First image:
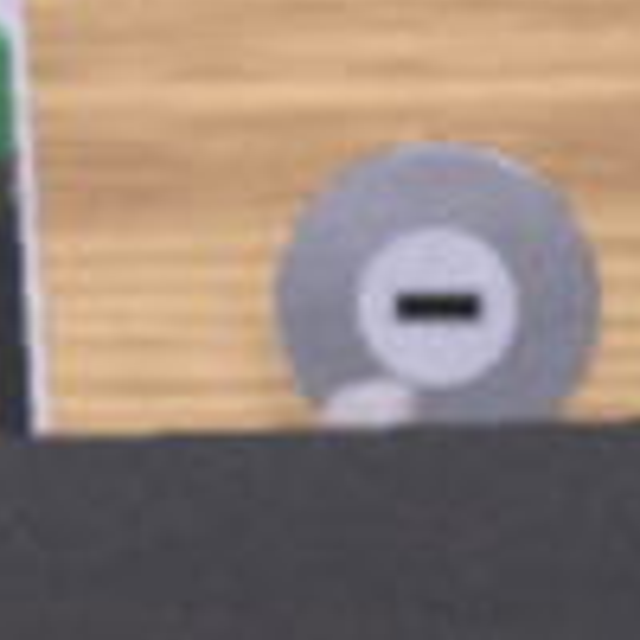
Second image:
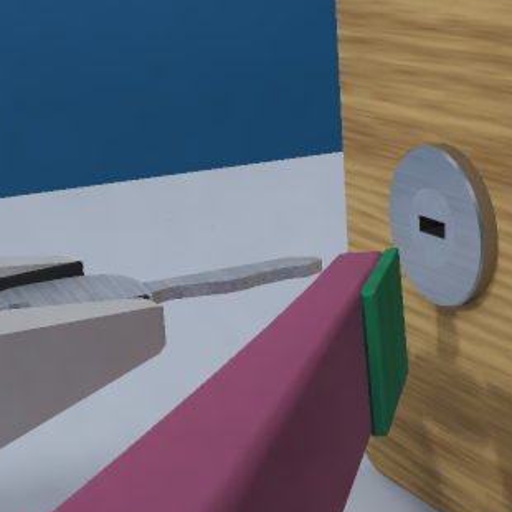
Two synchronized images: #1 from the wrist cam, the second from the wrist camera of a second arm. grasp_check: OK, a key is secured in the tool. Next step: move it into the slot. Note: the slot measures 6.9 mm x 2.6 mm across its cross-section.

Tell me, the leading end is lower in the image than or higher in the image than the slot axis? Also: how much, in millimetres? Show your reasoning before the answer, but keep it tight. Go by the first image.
Leading end at (388, 394), slot at (437, 307)
Gap along the axis ≈ 17.9 mm
Pushed straight in, it lands at (397, 343)
Its miss has a component of 36.2 px down in the image
Scale that way ≈ 12.76 px/mm
Offset = 36.2 / 12.76 = 2.8 mm
Answer: 2.8 mm lower
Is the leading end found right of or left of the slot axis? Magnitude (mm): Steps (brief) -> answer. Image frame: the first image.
Leading end at (388, 394), slot at (437, 307)
Gap along the axis ≈ 17.9 mm
Pushed straight in, it lands at (397, 343)
Its miss has a component of 39.1 px left
Scale that way ≈ 12.99 px/mm
Offset = 39.1 / 12.99 = 3.0 mm
Answer: 3.0 mm left
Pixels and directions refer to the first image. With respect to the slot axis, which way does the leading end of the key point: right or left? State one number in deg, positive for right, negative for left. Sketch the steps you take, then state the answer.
Leading end at (388, 394)
10 mm back along its center line: (367, 426)
If it were straight, that would be at (382, 427)
The difference has a component of 14.4 px left
At about 15.09 px/mm, that's 14.4 / 15.09 = 1.0 mm
Its back end leans asin(1.0 / 10) = 6° that way, so its leading end points right
Answer: 6
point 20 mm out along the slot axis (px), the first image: (430, 361)
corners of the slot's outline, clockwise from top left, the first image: (392, 291), (481, 289), (482, 322), (392, 324)
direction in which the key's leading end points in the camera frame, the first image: [0.14, -0.23, 0.96]
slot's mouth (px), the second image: (432, 227)
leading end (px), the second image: (319, 263)
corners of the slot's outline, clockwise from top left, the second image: (419, 214), (445, 222), (445, 239), (419, 230)
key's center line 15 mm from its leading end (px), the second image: (219, 282)
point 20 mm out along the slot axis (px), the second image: (316, 252)
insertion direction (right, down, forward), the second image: [0.78, -0.12, 0.62]
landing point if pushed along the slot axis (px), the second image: (421, 240)
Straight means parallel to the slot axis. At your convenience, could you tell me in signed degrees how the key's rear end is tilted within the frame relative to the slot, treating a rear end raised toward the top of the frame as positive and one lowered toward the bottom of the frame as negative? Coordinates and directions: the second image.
+2°
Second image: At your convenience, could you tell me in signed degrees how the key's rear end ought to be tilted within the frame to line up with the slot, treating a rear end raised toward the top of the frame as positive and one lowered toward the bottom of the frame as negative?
-2°
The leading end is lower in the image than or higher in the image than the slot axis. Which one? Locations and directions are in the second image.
lower
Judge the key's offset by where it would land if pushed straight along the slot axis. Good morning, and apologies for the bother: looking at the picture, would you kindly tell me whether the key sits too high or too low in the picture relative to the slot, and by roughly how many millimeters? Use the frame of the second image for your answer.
Too low, by 1.7 mm
